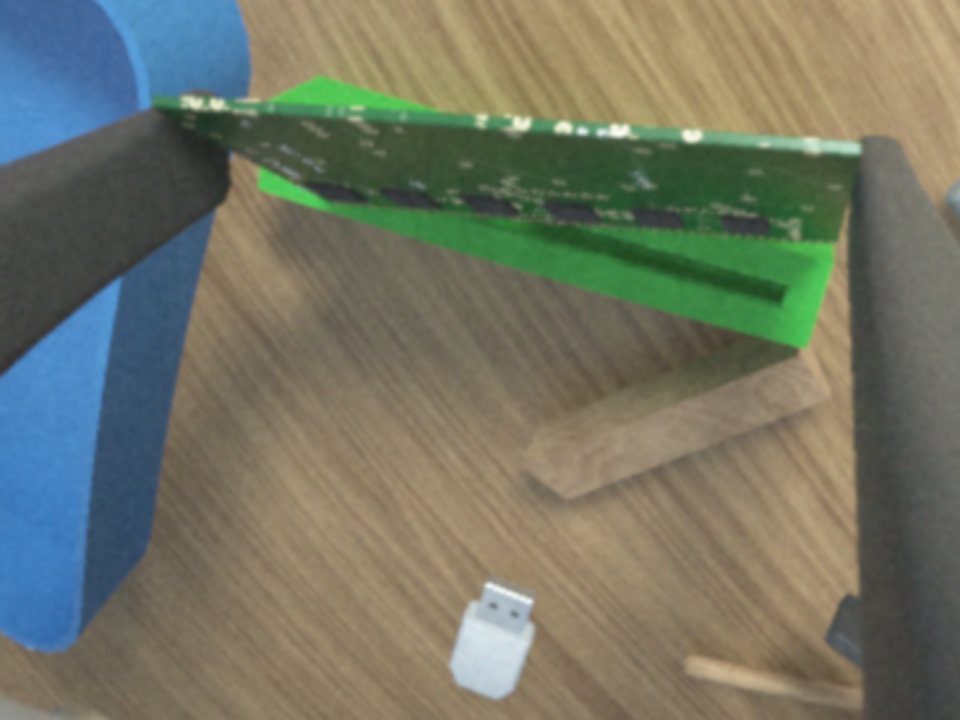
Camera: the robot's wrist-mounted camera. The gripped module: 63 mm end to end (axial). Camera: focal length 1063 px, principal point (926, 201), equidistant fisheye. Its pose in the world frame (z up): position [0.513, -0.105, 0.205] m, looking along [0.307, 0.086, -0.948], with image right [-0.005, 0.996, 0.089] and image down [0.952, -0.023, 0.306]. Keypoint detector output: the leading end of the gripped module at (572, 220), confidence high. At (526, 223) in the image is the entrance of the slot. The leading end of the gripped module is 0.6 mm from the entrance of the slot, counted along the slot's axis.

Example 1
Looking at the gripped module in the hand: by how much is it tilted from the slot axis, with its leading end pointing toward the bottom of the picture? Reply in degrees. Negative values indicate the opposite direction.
29.5
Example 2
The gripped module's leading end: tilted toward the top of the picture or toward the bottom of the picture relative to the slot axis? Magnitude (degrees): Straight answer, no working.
29.5 deg down
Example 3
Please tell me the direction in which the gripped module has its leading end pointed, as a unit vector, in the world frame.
[0.49, -0.05, -0.87]
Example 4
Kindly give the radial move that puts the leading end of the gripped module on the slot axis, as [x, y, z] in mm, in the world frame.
[0.6, -8.6, 0.0]
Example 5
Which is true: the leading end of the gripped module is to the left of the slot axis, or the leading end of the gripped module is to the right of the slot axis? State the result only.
Right
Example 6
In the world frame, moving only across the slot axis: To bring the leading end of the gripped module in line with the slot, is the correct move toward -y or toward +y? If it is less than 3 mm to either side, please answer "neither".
-y
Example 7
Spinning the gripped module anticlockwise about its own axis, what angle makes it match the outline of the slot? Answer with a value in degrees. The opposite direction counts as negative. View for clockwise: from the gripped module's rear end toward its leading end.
-11.8
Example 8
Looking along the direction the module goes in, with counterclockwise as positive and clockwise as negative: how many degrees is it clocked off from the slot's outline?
11.8°
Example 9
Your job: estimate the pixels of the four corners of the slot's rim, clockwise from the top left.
(293, 143), (785, 286), (780, 304), (291, 163)
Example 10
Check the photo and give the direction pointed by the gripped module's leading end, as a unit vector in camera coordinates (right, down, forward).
[-0.13, 0.20, 0.97]
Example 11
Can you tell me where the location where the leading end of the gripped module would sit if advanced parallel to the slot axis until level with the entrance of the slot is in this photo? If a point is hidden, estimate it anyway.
(572, 219)
